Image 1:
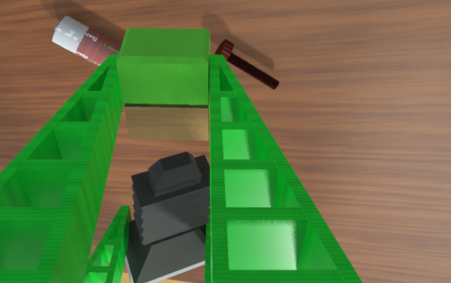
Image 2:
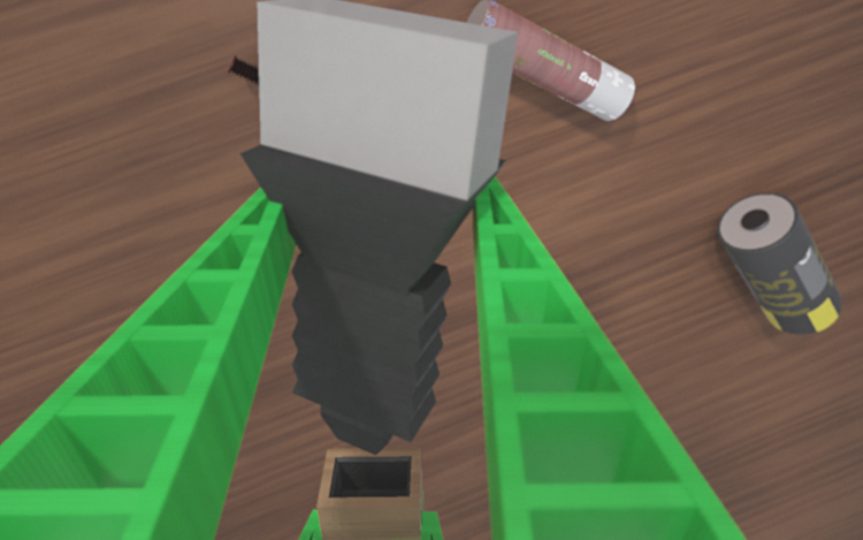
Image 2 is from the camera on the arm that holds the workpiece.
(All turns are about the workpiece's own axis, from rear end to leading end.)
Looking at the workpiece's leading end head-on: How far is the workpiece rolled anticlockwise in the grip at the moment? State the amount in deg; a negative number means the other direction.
23

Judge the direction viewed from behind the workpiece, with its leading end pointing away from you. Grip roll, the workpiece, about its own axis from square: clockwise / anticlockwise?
clockwise

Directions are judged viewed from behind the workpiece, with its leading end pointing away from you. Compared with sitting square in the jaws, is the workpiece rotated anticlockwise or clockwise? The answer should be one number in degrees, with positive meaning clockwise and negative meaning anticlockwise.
23

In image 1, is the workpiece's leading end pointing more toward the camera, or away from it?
toward

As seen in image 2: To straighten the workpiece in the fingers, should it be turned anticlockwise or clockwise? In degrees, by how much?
23° anticlockwise
